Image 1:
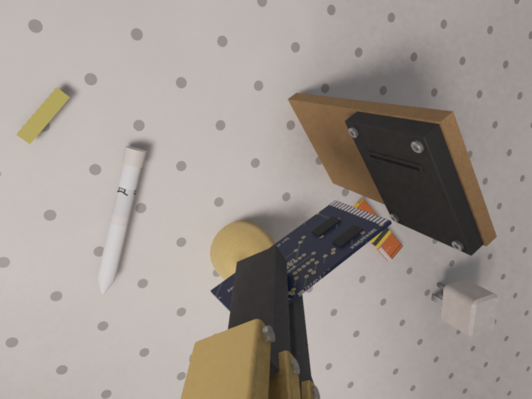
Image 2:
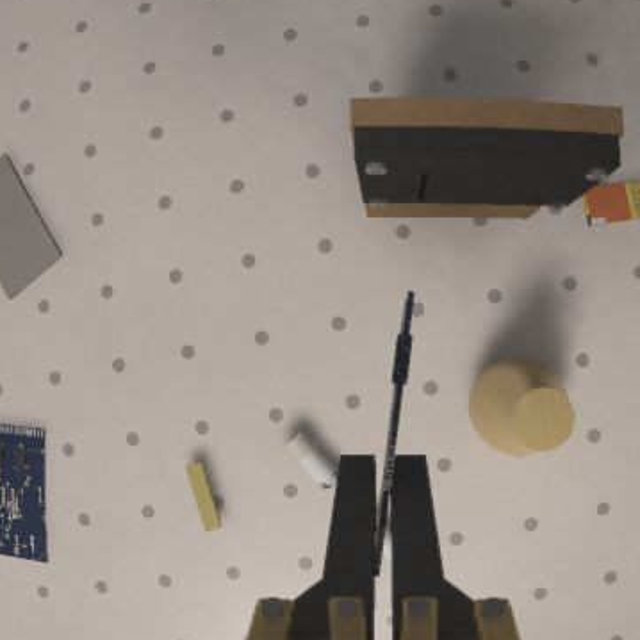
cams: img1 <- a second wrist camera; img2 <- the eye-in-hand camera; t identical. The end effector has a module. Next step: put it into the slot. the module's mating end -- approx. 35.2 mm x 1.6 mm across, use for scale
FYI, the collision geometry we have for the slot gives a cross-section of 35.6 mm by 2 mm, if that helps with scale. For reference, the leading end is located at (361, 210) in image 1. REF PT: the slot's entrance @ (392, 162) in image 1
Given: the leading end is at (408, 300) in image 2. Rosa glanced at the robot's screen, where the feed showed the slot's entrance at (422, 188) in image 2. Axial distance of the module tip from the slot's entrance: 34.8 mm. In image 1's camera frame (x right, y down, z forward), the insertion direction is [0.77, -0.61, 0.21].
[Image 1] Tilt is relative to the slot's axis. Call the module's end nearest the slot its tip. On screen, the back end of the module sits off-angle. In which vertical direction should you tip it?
Down
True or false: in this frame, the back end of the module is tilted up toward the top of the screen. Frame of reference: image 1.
True
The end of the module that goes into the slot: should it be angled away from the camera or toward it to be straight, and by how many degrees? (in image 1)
Toward the camera, 8°
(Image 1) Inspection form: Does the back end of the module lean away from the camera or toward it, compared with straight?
The back end leans 8° toward the camera.
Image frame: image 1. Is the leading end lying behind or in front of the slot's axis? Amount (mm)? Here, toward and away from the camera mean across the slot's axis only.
19.3 mm in front
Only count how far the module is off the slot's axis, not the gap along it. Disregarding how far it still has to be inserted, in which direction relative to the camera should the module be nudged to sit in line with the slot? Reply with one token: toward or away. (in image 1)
away
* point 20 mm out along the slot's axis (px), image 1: (362, 187)
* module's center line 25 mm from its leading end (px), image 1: (317, 244)
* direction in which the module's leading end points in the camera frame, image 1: [0.78, -0.53, 0.32]
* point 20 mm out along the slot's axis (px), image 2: (423, 254)
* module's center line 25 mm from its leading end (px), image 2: (397, 395)
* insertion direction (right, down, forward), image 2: [0.00, -1.00, -0.04]
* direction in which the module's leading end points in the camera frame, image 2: [0.12, -0.99, 0.04]
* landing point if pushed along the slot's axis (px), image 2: (408, 171)
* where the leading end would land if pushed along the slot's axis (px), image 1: (419, 161)
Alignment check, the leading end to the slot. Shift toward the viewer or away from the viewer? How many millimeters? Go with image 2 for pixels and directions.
20.4 mm away
